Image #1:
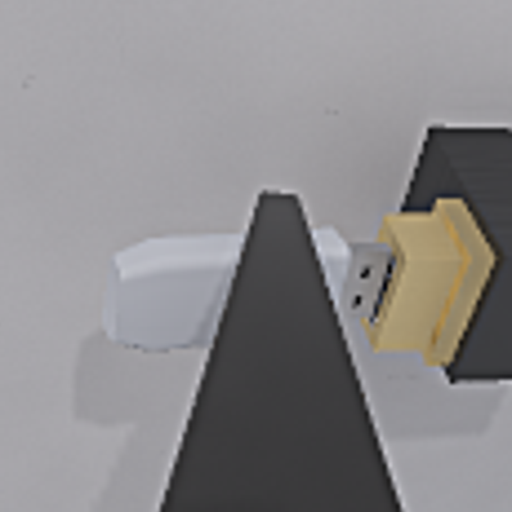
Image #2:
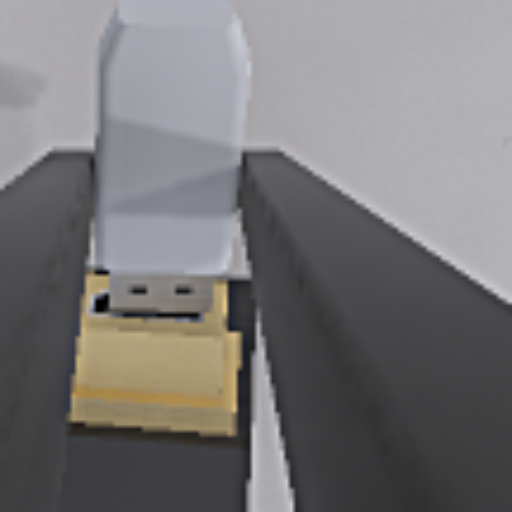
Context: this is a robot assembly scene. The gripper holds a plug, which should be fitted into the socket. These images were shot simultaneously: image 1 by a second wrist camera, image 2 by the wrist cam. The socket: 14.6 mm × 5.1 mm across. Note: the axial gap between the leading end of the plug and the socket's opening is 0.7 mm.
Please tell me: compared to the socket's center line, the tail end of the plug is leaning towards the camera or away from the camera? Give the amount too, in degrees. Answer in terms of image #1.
towards, 8 degrees

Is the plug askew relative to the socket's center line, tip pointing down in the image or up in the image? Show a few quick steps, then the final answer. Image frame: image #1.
Tip at x=377, y=277
30 mm back along its center line: x=213, y=290
If it were straight, that would be at x=204, y=279
The difference has a component of 10.8 px down in the image
At about 6.25 px/mm, that's 10.8 / 6.25 = 1.7 mm
Its tail end leans asin(1.7 / 30) = 3° that way, so its tip points up in the image
Answer: up

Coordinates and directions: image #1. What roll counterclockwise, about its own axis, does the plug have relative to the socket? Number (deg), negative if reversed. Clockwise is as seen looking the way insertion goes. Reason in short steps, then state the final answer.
Across its tip, its midline runs from x=367, y=309 to x=388, y=243
Matched to the socket, that would run from x=365, y=306 to x=390, y=245
So it's rolled about 6° counterclockwise
Answer: 6
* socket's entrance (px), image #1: x=378, y=284
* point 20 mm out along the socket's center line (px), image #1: x=266, y=286
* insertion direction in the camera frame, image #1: [0.95, -0.02, 0.31]
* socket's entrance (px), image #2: x=147, y=304
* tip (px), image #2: x=159, y=300
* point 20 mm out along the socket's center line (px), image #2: x=147, y=178
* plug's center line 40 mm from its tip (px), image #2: x=173, y=57
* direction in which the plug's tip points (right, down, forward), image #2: [-0.04, 0.85, 0.52]
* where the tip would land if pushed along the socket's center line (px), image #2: x=159, y=304
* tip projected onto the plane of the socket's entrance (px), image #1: x=381, y=277
